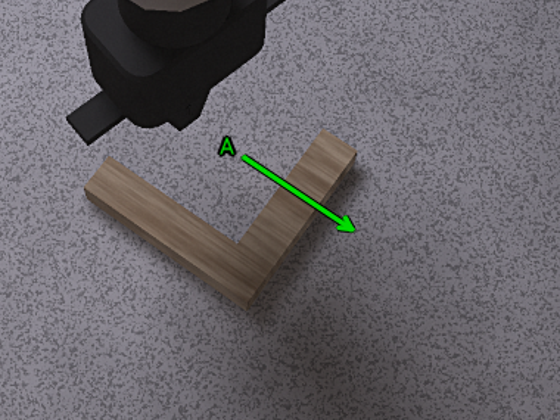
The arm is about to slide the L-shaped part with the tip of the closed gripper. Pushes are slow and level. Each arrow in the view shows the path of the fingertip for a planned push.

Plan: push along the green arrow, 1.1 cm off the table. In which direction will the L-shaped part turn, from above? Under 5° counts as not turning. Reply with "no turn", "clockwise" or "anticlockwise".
clockwise
